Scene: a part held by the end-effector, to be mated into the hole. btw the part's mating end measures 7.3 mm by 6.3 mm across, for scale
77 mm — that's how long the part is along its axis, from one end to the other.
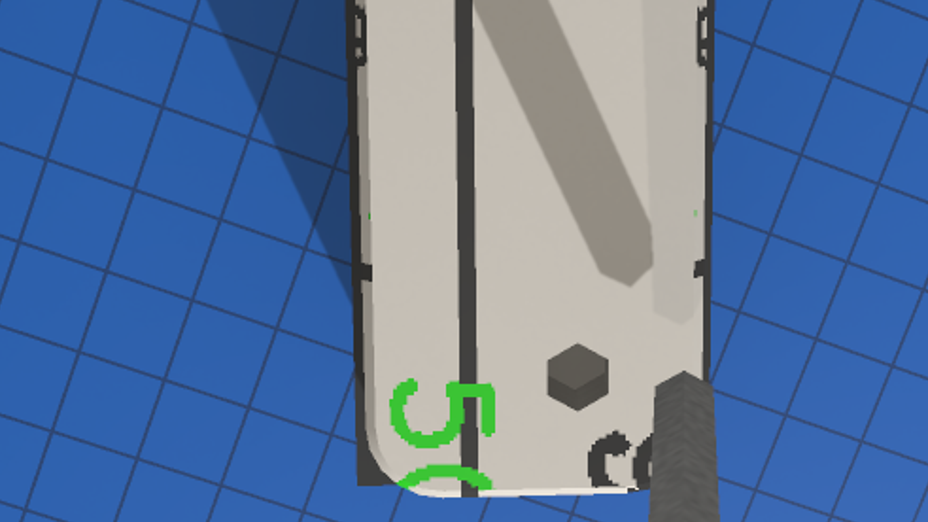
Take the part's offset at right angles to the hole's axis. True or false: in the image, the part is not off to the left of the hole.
True

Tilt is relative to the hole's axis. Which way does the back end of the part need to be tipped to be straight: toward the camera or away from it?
The back end needs to be tipped toward the camera.

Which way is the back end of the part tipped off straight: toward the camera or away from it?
The back end is tipped away from the camera.

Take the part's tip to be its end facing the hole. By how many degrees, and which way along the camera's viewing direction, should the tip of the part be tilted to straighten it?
3.0° away from the camera

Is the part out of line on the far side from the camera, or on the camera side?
On the far side from the camera, 3 mm.

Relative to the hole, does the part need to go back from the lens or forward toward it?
Forward toward the lens, 3 mm.

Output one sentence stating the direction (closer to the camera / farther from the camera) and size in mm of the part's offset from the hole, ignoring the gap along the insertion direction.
The part is 3 mm farther from the camera.

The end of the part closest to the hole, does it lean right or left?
It leans right.

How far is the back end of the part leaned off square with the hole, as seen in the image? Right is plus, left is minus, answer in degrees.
-6.6°
